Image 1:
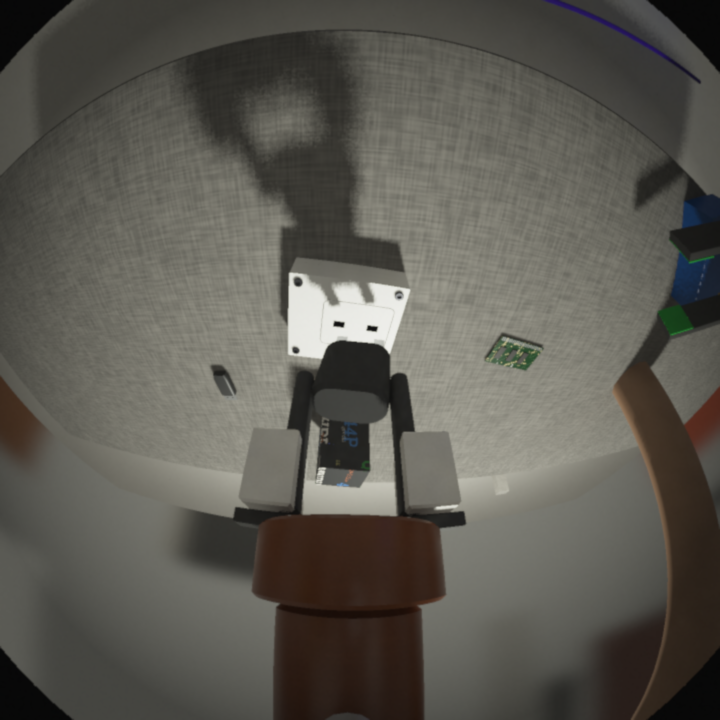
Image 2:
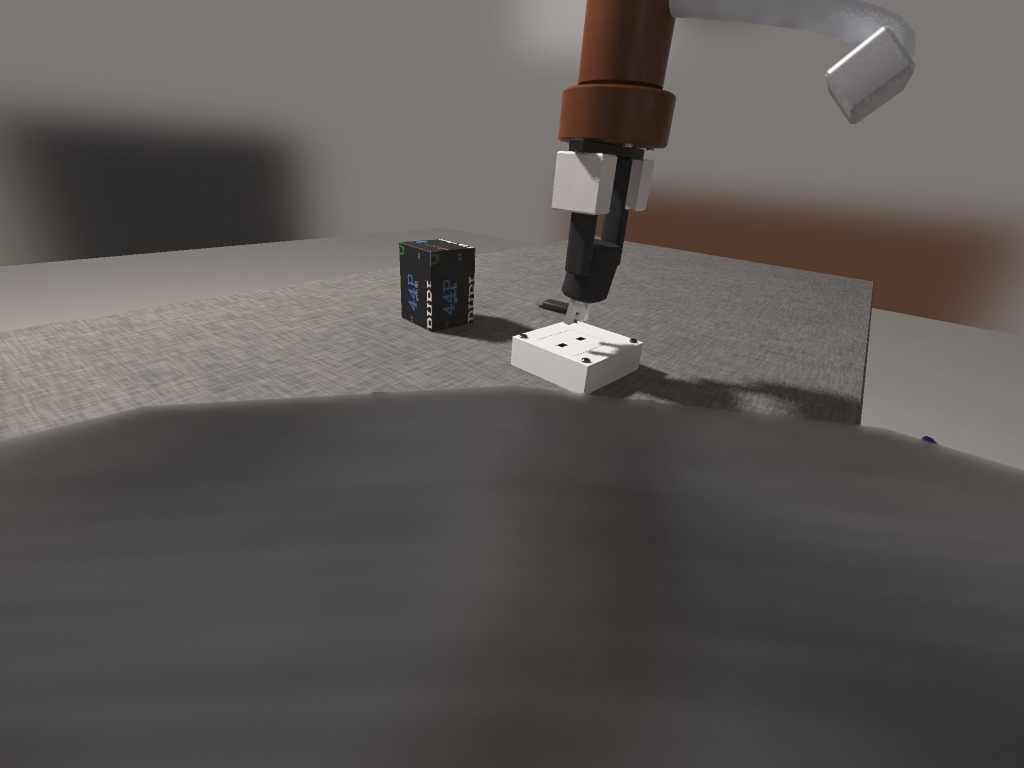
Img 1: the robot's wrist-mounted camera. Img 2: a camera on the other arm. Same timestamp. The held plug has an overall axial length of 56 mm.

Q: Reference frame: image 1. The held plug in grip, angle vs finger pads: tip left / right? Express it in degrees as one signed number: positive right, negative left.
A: +6
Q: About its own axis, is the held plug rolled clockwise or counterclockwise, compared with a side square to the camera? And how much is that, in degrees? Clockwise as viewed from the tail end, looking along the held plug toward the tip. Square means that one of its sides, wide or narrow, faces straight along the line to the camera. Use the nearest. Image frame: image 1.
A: Counterclockwise, 6°
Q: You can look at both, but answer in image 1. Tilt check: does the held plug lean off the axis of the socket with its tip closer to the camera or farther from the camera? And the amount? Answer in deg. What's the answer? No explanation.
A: Farther, 8°
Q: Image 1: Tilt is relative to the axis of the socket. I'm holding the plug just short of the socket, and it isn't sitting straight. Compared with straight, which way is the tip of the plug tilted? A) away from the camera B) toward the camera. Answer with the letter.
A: A
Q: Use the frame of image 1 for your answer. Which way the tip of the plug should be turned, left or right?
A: It should be turned to the left.
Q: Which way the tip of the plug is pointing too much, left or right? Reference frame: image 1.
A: It points too much to the right.
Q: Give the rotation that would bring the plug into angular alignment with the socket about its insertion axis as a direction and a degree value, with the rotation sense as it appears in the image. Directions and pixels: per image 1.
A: clockwise 8 deg
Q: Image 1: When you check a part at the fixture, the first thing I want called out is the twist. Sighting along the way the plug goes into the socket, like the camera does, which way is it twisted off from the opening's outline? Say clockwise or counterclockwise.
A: counterclockwise
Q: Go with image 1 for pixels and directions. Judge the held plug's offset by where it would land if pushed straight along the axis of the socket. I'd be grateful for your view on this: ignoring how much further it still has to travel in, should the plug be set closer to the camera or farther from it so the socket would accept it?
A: farther
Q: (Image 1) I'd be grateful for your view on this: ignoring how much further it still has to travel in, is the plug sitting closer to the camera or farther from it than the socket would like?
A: closer
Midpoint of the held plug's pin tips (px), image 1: (360, 340)
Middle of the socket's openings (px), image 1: (355, 326)
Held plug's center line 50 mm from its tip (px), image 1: (350, 398)
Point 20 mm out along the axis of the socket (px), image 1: (355, 347)
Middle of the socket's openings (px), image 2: (571, 341)
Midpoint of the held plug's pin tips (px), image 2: (575, 322)
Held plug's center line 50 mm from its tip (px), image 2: (597, 251)
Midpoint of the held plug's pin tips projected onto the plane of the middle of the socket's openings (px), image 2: (572, 343)
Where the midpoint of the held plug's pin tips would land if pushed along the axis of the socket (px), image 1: (360, 323)
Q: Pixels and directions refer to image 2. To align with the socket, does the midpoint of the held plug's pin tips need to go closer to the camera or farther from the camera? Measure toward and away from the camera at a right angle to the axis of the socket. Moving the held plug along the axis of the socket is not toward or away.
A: Farther
